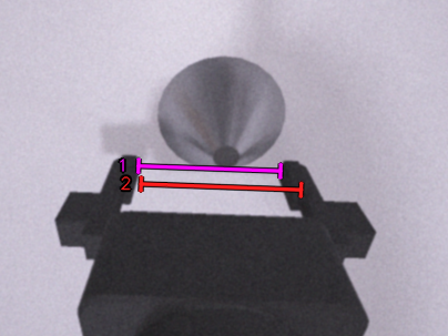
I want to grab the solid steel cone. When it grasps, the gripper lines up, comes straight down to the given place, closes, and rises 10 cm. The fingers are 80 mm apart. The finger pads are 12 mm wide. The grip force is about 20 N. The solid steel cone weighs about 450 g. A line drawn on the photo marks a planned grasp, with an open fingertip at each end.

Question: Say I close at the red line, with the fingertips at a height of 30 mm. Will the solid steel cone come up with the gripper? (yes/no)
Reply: no
